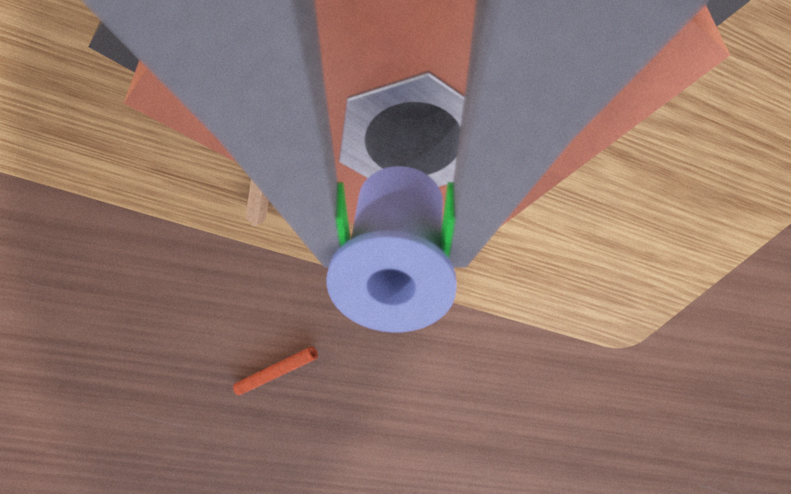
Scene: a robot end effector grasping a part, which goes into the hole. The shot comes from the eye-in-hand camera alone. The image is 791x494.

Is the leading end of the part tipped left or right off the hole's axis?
Right

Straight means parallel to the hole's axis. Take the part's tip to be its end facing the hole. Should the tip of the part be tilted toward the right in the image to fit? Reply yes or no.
no

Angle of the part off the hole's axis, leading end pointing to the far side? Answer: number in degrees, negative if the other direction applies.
9

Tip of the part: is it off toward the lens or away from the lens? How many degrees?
Away from the lens, 9°

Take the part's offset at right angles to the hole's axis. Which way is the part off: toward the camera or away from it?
Away from the camera, 2.2 mm.

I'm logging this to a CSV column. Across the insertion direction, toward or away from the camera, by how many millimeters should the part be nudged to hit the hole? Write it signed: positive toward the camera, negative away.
2.2

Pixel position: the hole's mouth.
[413, 141]

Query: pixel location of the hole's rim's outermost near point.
[413, 101]

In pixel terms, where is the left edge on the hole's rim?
[364, 141]

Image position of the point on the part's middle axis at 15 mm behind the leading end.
[396, 242]

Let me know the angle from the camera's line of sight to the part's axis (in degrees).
37

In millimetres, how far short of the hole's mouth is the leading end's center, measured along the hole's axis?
18.5 mm

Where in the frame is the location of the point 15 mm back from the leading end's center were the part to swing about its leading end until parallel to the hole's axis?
[401, 250]

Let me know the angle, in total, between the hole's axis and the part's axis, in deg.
10
